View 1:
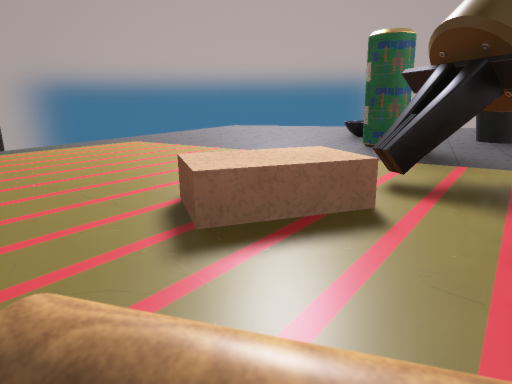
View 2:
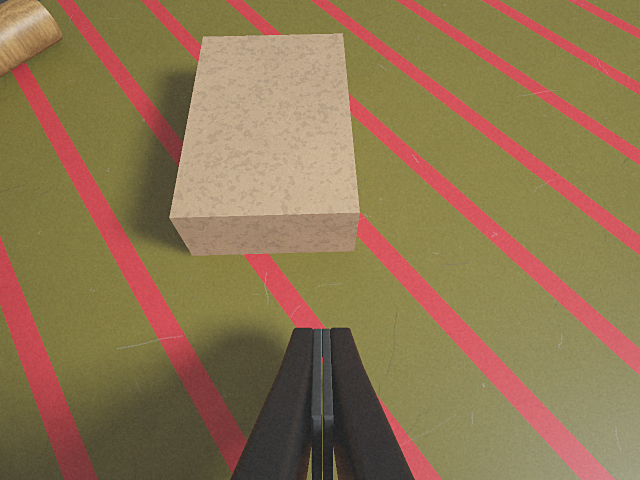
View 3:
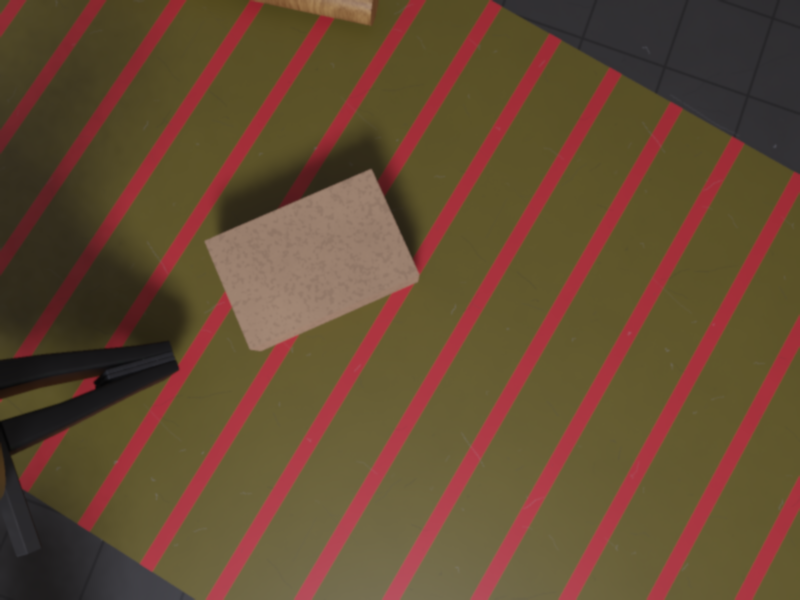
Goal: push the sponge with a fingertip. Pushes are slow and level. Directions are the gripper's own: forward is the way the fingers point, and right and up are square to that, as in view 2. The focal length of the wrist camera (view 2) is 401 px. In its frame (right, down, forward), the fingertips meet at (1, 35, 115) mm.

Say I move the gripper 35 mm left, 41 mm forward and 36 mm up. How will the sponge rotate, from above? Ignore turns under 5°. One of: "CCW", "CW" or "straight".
CW
